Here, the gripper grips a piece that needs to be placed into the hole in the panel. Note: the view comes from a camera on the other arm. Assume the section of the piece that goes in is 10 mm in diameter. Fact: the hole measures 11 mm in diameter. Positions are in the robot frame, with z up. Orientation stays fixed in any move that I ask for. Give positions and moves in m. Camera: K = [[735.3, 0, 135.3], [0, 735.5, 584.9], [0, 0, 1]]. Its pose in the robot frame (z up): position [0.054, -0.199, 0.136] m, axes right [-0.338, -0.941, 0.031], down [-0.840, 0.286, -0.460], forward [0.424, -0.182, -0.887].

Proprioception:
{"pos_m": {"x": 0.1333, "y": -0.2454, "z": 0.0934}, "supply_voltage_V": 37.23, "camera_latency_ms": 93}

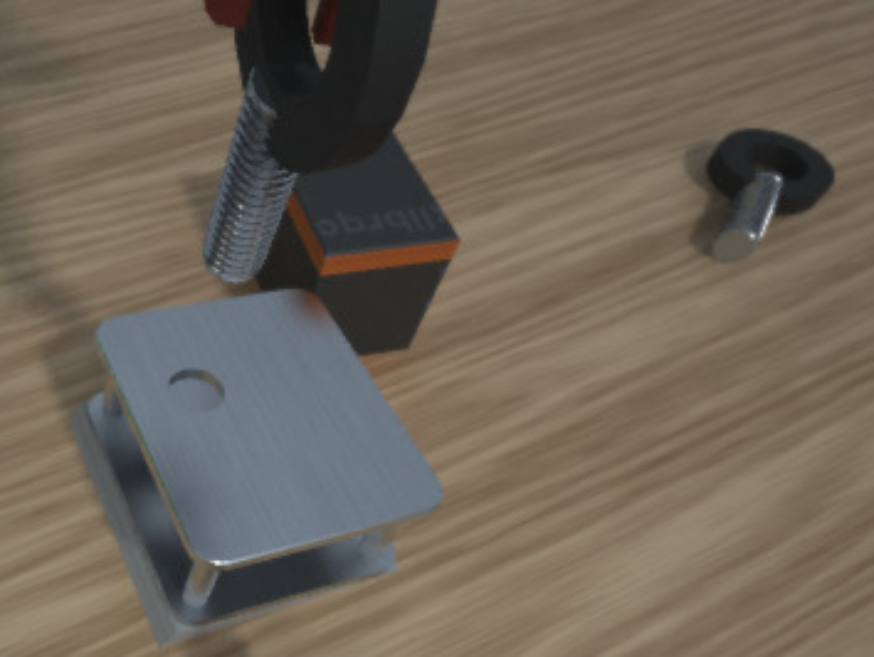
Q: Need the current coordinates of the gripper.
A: {"x": 0.1333, "y": -0.2454, "z": 0.0934}
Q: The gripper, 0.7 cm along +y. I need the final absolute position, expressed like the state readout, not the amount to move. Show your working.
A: Now at {"x": 0.1333, "y": -0.2454, "z": 0.0934}
Move by {"x": 0.0000, "y": 0.0070, "z": 0.0000}
x: 0.1333 + 0.0000 = 0.1333
y: -0.2454 + 0.0070 = -0.2384
z: 0.0934 + 0.0000 = 0.0934
Answer: {"x": 0.1333, "y": -0.2384, "z": 0.0934}
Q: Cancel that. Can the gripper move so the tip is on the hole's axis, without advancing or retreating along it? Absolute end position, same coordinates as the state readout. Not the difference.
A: {"x": 0.1333, "y": -0.2454, "z": 0.0934}
